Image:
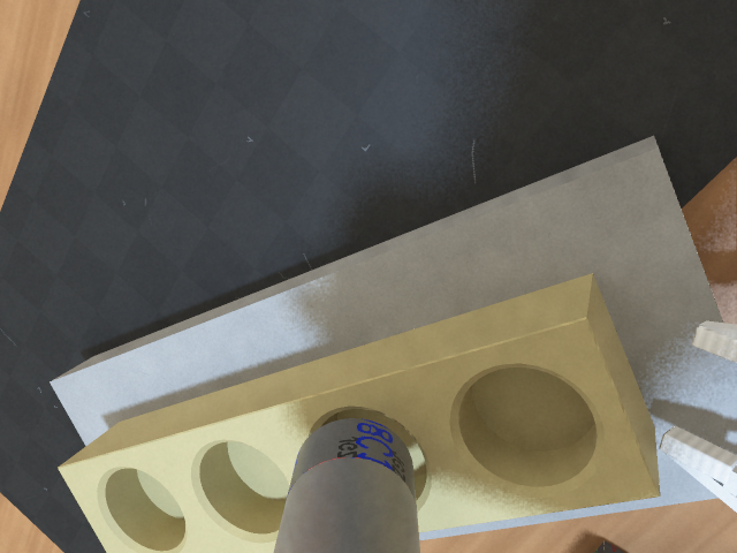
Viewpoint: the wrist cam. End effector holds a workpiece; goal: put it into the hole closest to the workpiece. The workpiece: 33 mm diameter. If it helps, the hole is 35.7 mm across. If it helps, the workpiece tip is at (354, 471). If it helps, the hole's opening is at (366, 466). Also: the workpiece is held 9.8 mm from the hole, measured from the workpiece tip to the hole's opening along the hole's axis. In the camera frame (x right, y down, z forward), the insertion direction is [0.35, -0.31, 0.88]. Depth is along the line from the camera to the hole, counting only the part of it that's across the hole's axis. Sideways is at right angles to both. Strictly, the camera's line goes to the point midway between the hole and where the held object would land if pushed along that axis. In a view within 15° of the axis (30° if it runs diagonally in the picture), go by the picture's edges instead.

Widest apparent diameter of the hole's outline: 122 px
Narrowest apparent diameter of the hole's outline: 93 px
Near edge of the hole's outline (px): (392, 424)
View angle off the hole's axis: 42°
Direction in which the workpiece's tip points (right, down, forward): [0.01, -0.26, 0.97]
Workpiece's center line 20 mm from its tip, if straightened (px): (324, 518)
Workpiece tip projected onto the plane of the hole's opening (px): (366, 451)
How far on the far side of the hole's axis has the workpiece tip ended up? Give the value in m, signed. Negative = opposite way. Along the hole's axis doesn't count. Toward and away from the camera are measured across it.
-0.005
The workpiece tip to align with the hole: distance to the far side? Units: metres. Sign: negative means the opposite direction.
0.005
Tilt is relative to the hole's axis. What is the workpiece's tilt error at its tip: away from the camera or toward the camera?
The tip is off by 13° away from the camera.
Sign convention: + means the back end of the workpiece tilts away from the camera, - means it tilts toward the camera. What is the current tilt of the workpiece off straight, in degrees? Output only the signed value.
-13
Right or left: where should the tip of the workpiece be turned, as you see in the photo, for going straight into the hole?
right
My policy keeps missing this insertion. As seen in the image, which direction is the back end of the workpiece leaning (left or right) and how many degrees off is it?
Right, 15 degrees
